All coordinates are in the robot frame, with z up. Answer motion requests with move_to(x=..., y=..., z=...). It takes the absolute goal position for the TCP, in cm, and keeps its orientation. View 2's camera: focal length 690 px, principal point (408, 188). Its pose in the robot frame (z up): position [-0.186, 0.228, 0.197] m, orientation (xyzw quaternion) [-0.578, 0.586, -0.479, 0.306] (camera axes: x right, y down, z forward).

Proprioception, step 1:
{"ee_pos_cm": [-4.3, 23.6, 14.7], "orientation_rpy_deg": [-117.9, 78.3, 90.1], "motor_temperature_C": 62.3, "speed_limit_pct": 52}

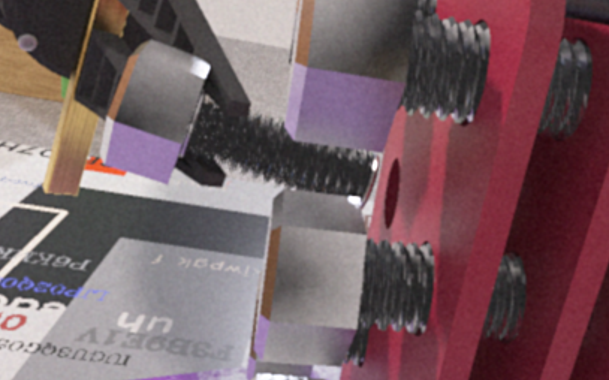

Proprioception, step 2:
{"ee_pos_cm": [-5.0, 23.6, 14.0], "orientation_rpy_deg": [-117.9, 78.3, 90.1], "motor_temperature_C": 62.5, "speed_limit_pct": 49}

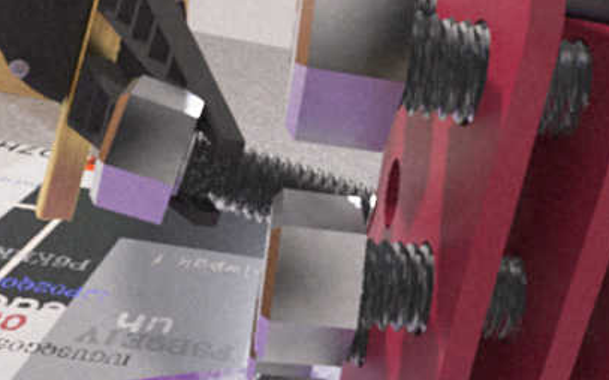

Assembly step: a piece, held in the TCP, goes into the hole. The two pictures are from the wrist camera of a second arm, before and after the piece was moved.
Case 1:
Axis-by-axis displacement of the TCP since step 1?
[-0.7, 0.0, -0.7]
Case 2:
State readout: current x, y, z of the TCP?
[-5.0, 23.6, 14.0]
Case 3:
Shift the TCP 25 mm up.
move_to(x=-5.0, y=23.6, z=16.5)
